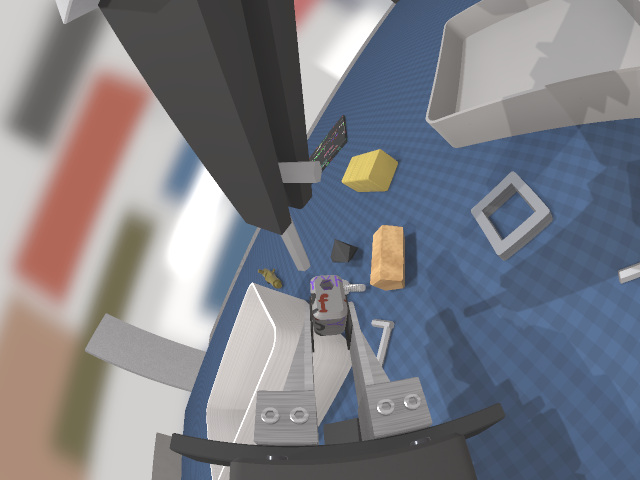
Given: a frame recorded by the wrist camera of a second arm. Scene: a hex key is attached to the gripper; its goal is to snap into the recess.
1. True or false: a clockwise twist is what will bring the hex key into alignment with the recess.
False
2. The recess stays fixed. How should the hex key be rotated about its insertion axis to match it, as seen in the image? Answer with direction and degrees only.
counterclockwise 22 degrees
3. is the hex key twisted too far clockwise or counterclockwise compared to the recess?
clockwise
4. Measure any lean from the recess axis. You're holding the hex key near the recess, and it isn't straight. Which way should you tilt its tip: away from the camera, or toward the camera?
toward
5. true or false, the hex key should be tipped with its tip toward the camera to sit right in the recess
true
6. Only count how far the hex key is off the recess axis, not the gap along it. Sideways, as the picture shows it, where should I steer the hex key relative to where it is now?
Further right
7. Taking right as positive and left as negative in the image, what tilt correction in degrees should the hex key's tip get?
-11°
